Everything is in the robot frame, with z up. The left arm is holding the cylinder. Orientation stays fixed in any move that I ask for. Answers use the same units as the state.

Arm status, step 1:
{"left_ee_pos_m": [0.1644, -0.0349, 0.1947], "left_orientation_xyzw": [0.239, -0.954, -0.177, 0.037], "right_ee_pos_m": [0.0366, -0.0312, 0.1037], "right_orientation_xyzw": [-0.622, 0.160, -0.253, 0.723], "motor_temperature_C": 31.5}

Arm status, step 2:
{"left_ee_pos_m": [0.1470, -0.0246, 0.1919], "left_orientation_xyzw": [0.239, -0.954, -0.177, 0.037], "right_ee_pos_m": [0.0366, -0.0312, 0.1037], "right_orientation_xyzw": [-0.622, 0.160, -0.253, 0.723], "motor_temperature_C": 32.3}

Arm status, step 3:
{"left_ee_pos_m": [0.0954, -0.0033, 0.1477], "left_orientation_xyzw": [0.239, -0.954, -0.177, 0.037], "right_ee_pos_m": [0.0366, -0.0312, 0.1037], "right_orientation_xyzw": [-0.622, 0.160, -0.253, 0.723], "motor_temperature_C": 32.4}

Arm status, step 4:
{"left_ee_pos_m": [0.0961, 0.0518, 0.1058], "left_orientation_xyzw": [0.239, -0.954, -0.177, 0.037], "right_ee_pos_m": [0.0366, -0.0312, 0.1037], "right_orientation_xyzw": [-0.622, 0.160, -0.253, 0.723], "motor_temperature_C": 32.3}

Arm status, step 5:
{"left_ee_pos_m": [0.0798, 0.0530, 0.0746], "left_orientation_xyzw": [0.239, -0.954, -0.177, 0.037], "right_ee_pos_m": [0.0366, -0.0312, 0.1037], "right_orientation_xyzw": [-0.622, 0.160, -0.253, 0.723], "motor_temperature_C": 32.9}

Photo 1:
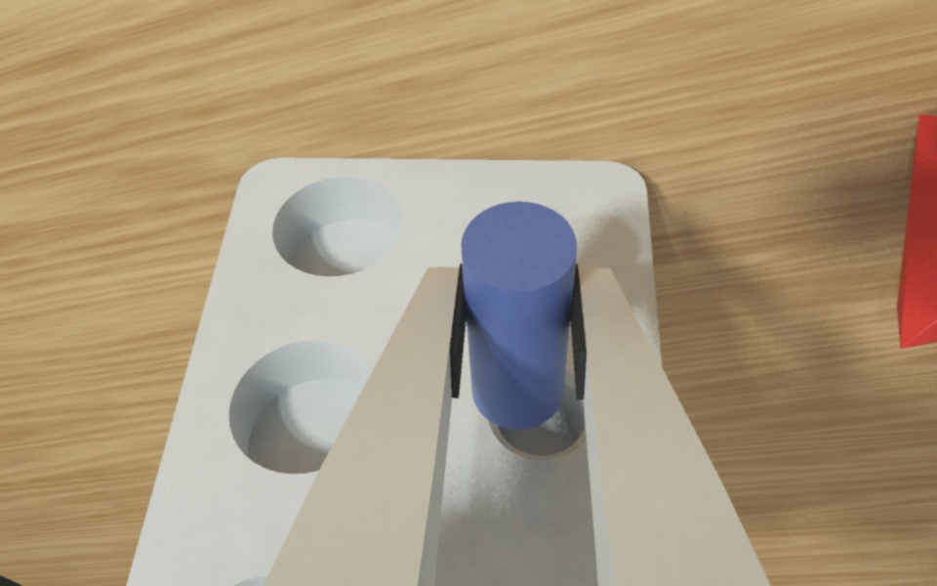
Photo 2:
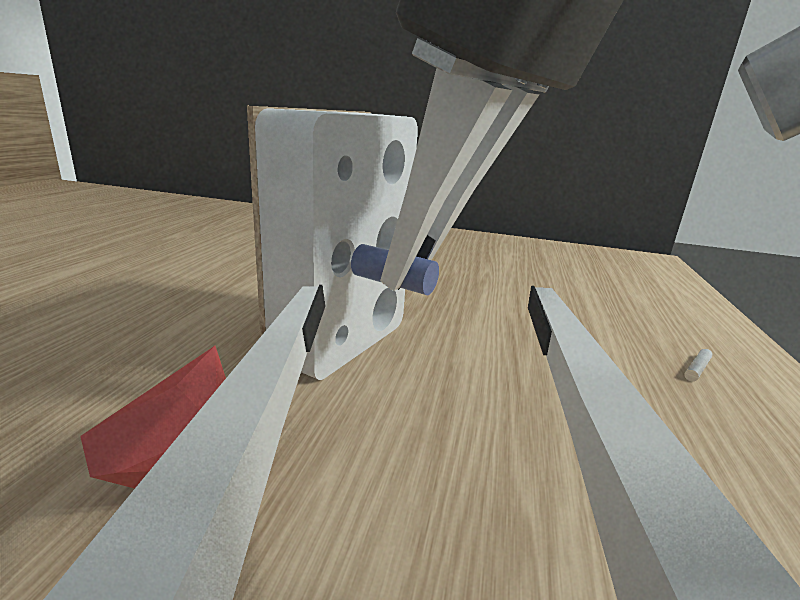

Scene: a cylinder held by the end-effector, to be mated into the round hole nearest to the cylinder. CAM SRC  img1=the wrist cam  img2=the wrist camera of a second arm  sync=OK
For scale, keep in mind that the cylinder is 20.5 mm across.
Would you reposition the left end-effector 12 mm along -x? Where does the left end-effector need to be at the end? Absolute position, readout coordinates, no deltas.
[0.0678, 0.0530, 0.0746]
